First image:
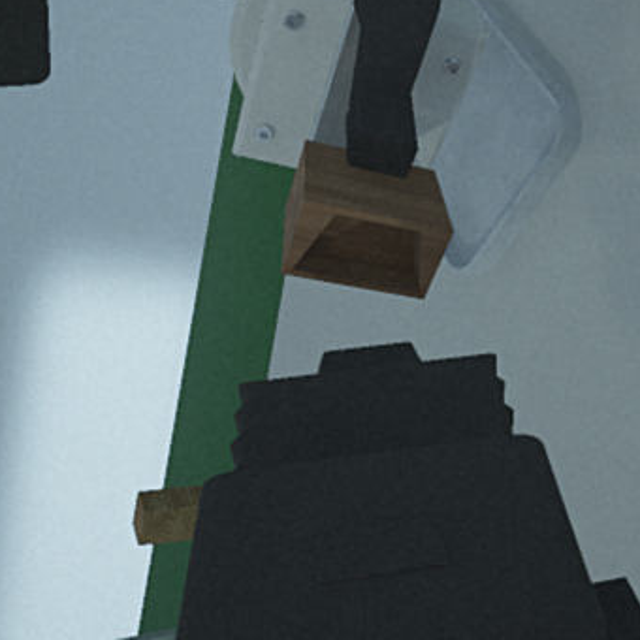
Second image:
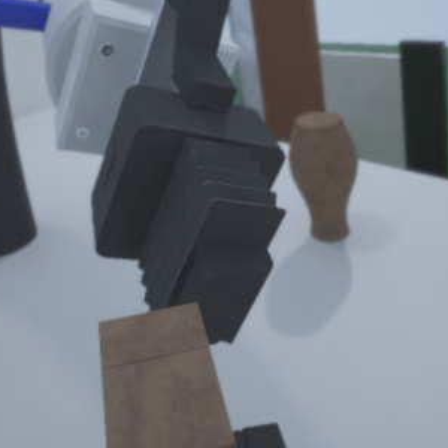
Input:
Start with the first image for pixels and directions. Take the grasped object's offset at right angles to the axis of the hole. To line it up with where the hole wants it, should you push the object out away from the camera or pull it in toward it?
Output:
Pull in
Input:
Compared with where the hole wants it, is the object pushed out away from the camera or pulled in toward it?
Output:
Pushed out
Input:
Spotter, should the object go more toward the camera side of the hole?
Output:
Yes
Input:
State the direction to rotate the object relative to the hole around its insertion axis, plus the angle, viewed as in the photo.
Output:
clockwise, 21°
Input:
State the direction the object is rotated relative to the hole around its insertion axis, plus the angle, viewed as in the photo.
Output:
counterclockwise, 21°
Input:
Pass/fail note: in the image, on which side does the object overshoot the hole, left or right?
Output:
Left
